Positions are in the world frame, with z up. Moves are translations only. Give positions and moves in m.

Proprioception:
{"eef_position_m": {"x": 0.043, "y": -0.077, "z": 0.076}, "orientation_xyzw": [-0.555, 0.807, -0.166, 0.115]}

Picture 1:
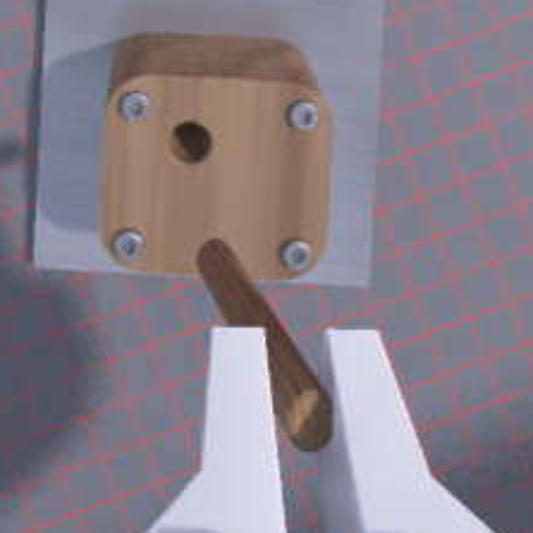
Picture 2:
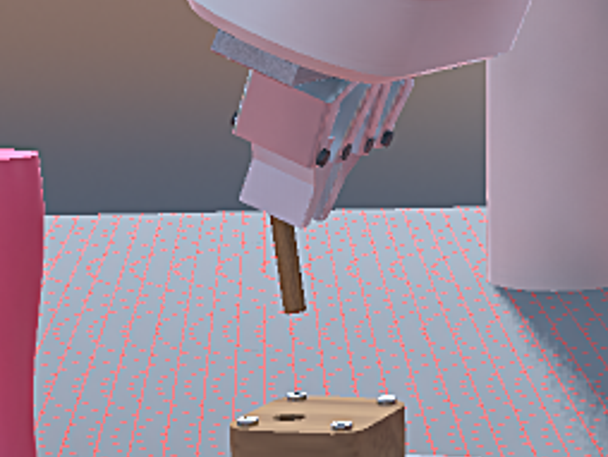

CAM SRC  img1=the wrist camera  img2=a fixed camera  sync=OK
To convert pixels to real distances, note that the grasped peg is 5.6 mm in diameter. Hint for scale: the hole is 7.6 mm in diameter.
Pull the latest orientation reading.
[-0.555, 0.807, -0.166, 0.115]

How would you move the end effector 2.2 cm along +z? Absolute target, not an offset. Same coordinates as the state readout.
{"x": 0.043, "y": -0.077, "z": 0.098}
